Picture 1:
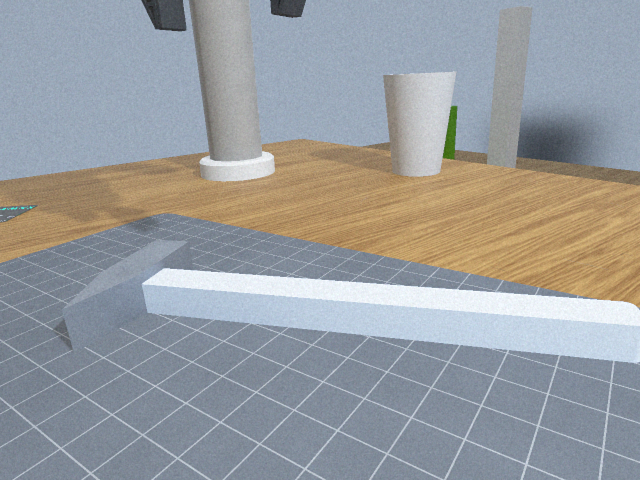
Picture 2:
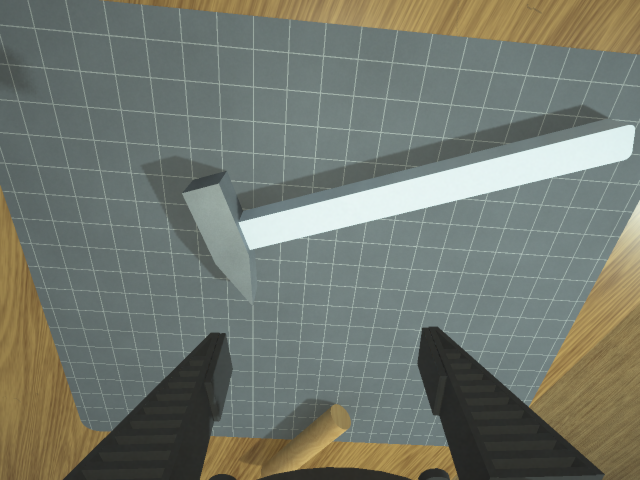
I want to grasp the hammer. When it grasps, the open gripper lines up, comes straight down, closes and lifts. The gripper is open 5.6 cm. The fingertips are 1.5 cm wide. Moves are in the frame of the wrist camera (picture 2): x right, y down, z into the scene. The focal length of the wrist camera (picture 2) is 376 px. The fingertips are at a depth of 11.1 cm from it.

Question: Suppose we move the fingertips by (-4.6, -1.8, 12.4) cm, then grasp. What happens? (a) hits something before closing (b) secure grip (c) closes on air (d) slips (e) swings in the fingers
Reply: b

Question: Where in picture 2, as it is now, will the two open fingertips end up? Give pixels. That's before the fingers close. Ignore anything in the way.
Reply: (203, 263) and (293, 261)

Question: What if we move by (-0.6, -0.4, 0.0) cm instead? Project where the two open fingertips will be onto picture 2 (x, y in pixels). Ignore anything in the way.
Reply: (208, 339) and (397, 333)

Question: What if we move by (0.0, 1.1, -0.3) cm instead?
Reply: (227, 390) and (421, 385)
